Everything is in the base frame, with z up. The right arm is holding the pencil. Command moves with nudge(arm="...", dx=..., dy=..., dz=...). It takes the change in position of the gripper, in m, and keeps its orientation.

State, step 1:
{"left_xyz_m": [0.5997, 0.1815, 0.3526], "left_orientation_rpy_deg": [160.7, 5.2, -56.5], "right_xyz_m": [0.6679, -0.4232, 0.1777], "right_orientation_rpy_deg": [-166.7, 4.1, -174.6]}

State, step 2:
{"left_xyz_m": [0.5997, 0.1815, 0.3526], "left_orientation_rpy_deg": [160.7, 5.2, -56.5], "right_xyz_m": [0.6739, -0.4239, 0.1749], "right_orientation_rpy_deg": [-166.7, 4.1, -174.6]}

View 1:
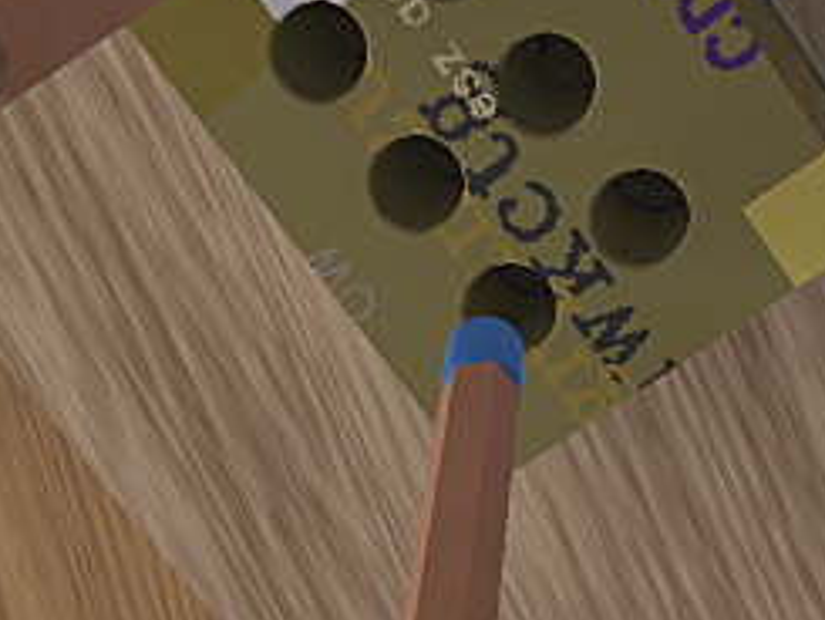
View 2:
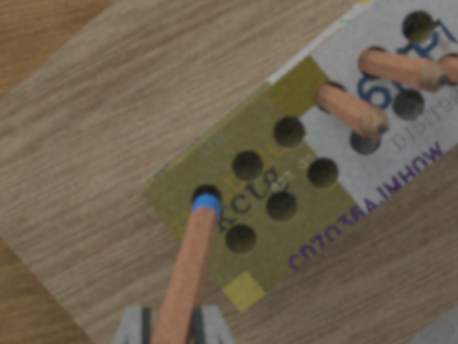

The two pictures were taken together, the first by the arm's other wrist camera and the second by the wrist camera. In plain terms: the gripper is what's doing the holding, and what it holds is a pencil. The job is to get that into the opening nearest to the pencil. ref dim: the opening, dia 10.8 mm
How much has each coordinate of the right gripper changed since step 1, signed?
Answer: [0.0060, -0.0007, -0.0028]

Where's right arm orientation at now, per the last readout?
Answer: [-166.7, 4.1, -174.6]

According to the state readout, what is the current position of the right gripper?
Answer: [0.6739, -0.4239, 0.1749]

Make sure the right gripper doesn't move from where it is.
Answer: nudge(arm="right", dx=0.0000, dy=0.0000, dz=0.0000)
